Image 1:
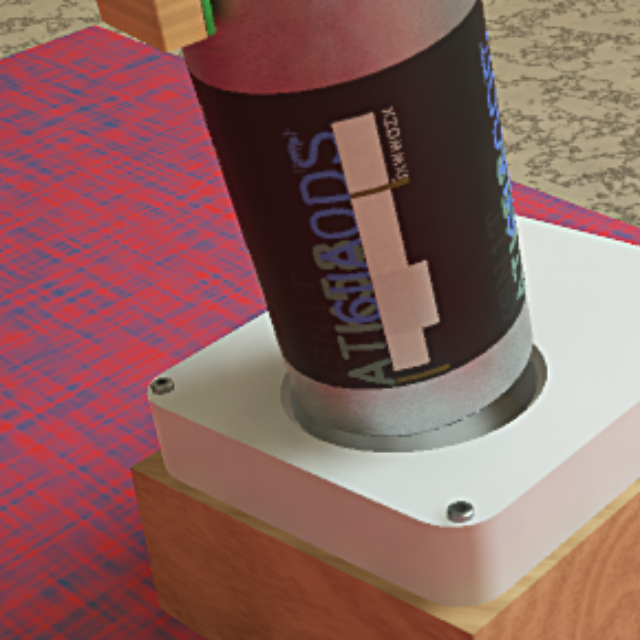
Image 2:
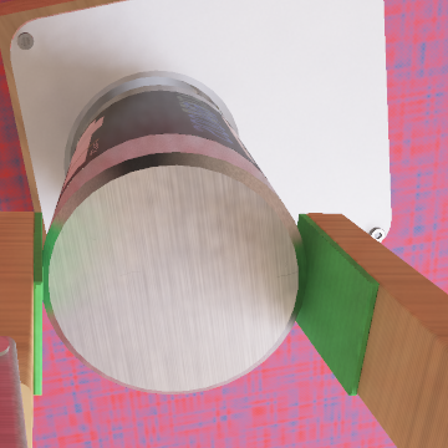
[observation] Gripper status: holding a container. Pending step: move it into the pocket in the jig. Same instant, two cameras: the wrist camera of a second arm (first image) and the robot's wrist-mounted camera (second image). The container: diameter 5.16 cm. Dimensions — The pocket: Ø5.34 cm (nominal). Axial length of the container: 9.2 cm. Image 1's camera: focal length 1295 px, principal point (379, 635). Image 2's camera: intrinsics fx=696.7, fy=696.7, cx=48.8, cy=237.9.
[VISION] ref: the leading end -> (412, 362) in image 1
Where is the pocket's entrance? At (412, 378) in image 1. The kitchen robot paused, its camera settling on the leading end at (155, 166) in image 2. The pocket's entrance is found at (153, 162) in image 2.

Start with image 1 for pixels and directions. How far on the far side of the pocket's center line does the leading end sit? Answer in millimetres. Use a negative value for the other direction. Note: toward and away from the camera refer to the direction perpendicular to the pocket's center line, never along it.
-1
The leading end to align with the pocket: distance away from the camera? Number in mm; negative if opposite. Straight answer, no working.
1
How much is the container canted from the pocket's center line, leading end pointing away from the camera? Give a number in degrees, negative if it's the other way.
7.0
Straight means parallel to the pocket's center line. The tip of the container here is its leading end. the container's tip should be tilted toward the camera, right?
yes
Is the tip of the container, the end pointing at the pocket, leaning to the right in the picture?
Yes
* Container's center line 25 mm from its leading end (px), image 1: (388, 260)
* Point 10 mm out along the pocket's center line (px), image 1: (408, 335)
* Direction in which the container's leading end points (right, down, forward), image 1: [0.21, 0.65, 0.73]
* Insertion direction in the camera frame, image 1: [0.10, 0.75, 0.65]
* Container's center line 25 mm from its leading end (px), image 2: (158, 188)
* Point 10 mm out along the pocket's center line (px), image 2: (159, 168)
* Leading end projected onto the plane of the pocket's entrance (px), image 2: (152, 163)
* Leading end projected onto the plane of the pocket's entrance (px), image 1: (414, 379)
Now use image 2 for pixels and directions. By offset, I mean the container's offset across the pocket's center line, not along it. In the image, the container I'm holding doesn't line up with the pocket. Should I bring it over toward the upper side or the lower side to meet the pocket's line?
upper
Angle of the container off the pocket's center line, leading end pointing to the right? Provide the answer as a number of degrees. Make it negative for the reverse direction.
9.3
